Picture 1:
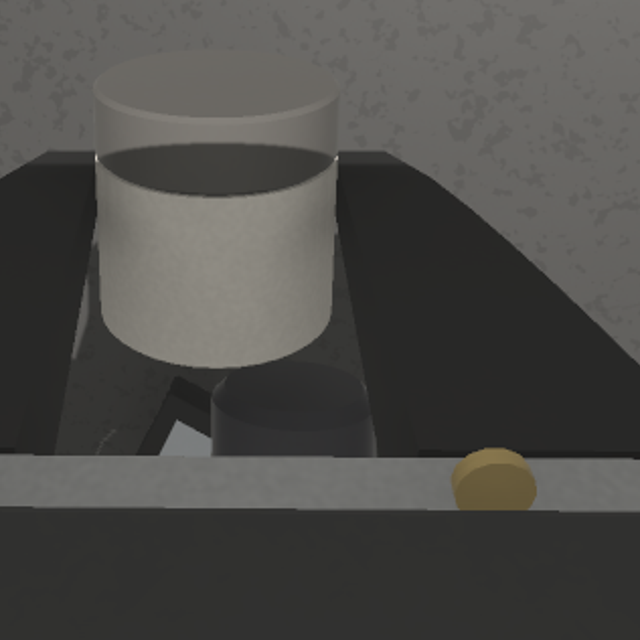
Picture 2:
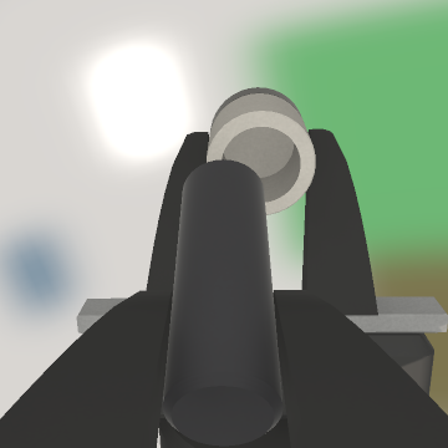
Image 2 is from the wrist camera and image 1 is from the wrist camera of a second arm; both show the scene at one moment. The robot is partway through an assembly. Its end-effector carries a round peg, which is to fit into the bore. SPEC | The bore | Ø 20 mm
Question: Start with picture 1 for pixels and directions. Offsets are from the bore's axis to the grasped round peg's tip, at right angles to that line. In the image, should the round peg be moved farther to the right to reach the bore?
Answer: No

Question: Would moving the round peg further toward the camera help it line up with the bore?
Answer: No

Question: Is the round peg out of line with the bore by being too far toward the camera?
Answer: Yes

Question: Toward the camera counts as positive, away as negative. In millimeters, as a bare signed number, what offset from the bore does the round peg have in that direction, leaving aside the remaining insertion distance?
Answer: 2.8

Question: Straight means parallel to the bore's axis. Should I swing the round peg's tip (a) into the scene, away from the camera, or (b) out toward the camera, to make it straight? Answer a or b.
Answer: b
